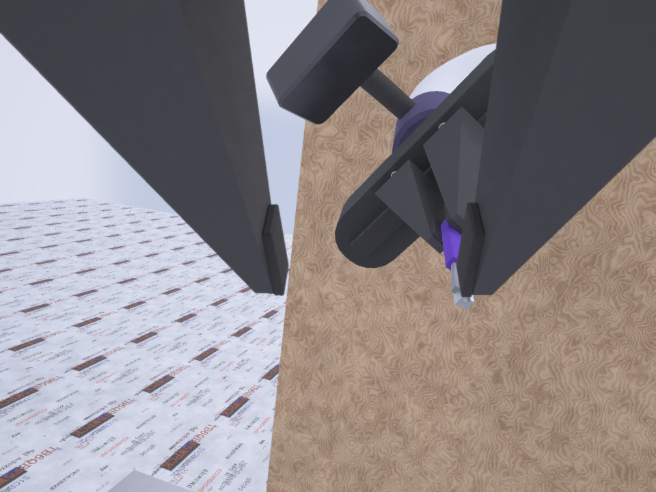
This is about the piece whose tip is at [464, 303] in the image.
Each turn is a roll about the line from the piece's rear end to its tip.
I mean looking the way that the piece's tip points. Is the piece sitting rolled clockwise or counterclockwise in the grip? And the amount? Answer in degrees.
clockwise, 10 deg

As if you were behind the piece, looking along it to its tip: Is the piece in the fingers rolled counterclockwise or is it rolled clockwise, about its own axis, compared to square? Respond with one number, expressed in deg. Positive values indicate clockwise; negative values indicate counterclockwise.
10
